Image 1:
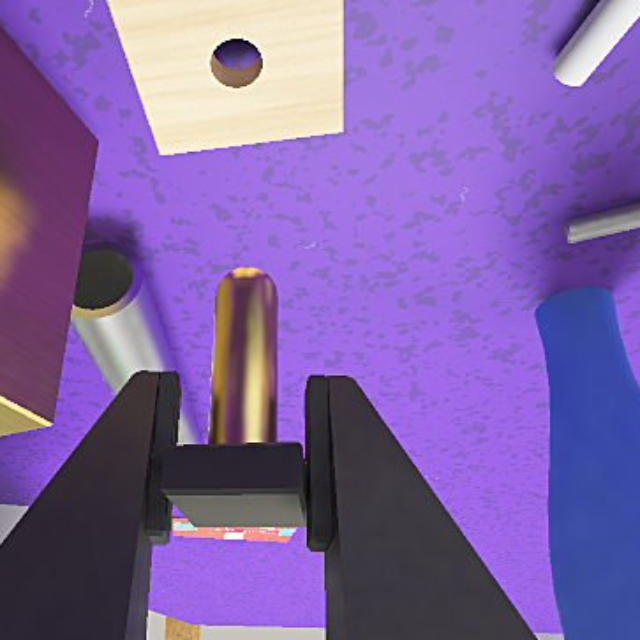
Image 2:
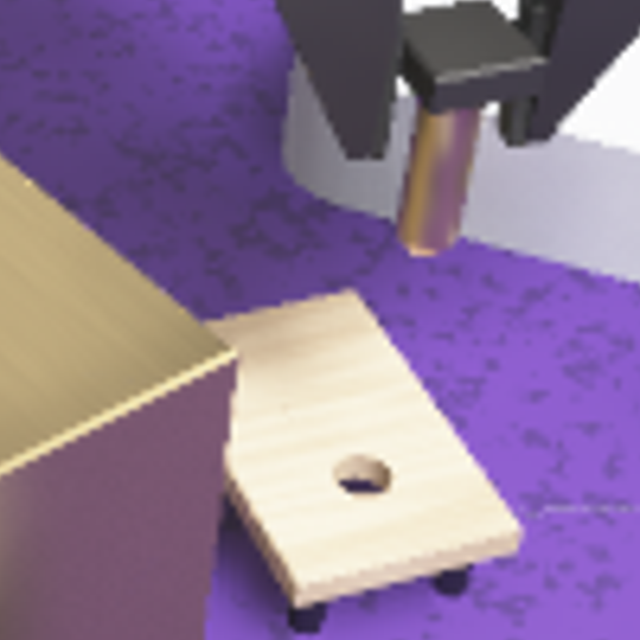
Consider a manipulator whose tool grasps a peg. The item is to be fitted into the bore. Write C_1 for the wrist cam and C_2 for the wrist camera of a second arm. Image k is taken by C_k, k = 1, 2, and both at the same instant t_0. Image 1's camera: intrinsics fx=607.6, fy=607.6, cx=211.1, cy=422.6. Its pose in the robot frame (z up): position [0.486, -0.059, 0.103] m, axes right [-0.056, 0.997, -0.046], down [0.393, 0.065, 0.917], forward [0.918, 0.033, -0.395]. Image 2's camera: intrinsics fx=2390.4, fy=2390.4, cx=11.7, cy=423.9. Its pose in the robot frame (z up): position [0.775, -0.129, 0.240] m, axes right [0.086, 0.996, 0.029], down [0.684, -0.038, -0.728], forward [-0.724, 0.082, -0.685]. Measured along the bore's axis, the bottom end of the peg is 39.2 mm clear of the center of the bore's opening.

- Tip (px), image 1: (247, 273)
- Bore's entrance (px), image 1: (236, 64)
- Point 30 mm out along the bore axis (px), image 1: (229, 216)
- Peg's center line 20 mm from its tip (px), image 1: (243, 415)
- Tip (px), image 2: (423, 248)
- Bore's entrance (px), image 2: (362, 475)
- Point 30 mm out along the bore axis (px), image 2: (393, 306)
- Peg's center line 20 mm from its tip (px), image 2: (448, 117)
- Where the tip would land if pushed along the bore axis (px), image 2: (381, 474)
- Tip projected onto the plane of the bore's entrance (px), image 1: (253, 64)

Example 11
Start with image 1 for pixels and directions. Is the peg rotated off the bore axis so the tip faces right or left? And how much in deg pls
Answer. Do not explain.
0.0°

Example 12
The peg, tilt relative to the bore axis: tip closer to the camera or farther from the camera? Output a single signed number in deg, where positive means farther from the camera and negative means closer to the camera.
0.0

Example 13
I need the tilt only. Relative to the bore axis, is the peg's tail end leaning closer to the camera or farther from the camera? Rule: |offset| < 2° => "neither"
neither

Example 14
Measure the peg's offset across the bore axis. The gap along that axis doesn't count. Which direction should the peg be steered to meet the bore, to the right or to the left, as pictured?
It should be steered to the left.

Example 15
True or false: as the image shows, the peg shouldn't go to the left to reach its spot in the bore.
False

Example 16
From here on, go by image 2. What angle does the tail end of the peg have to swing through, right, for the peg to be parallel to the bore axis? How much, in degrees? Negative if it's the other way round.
0.0
